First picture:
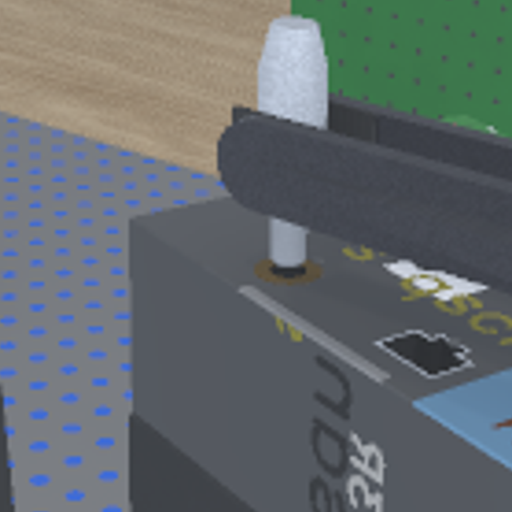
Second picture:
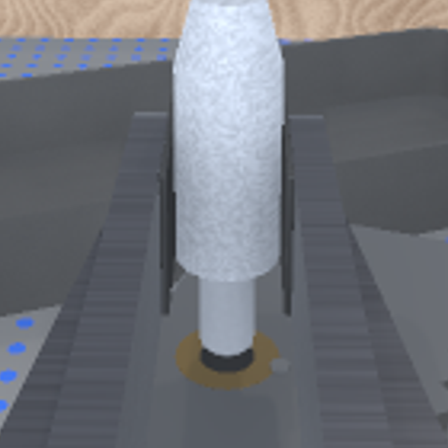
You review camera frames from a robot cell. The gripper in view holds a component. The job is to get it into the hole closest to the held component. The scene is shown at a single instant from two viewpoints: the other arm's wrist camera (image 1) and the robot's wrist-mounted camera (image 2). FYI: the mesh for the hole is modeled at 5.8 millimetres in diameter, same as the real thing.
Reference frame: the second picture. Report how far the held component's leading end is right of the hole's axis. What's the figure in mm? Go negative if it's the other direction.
0.0

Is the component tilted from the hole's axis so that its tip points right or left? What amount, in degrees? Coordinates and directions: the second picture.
0 deg

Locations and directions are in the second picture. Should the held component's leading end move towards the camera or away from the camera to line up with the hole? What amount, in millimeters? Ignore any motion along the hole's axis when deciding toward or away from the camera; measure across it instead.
0.0 mm

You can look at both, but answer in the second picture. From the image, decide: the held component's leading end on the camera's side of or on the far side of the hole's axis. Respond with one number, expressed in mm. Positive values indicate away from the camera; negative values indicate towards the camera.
0.0
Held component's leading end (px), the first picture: (288,262)
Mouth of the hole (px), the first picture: (288,270)
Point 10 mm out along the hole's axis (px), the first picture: (289,210)
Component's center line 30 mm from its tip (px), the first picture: (293,77)
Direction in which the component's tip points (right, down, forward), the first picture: [-0.07, 0.91, 0.41]
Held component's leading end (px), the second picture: (227,345)
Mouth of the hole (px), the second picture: (227,355)
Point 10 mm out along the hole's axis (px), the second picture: (227,272)
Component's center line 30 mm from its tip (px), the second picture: (228,77)
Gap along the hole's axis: 1.3 mm
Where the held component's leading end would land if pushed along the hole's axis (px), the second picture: (227,355)
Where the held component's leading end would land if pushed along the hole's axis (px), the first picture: (287,270)
